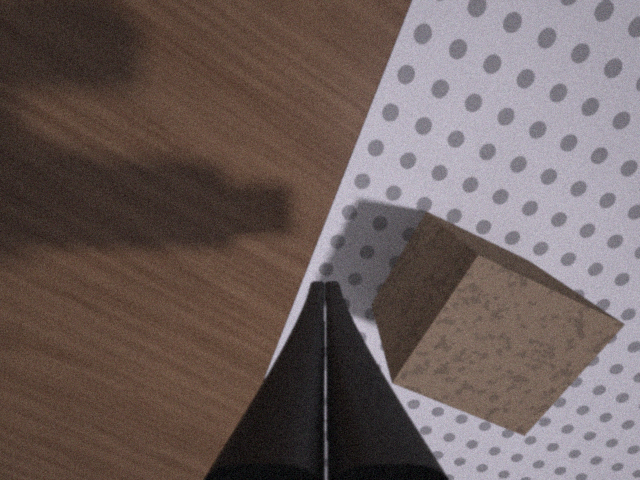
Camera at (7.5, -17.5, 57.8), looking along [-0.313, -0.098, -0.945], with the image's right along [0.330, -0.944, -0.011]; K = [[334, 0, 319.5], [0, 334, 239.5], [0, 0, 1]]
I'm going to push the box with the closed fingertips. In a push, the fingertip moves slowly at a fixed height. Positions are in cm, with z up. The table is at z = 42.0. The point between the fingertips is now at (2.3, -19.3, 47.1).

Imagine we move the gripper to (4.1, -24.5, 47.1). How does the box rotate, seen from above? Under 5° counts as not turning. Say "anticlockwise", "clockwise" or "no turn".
clockwise

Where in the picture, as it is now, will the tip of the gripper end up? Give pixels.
(477, 287)

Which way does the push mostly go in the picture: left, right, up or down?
right

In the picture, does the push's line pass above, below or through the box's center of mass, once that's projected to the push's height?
Above it

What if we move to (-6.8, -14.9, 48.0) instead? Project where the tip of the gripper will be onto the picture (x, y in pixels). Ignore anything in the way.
(146, 452)

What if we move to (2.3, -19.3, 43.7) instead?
(324, 251)
